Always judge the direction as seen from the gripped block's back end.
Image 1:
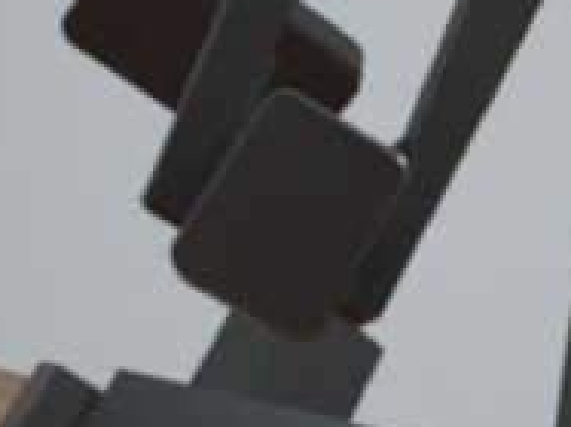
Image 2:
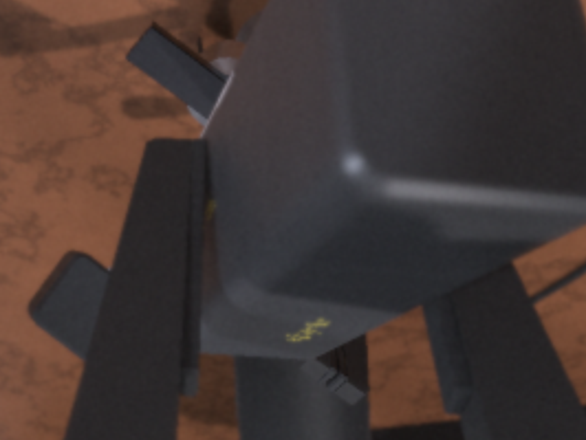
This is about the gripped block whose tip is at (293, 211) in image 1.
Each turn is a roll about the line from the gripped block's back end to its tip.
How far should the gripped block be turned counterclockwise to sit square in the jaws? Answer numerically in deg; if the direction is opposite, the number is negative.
-2

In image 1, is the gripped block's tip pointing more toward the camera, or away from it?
toward
